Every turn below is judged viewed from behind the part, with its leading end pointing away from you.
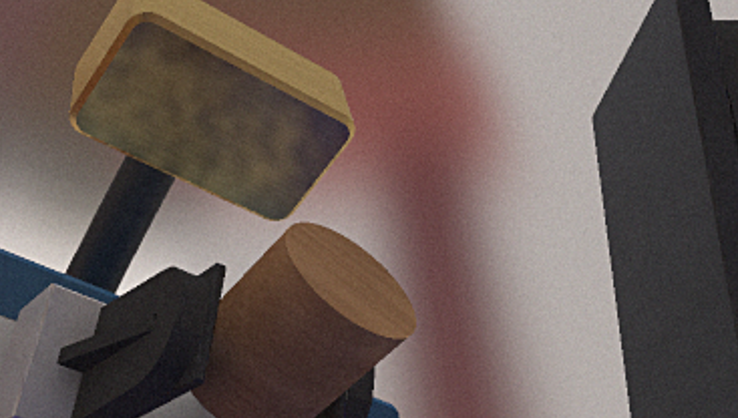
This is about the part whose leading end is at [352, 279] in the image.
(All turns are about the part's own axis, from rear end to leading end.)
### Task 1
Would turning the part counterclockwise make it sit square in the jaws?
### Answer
No
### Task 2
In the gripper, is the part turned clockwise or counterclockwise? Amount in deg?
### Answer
Counterclockwise, 19 degrees
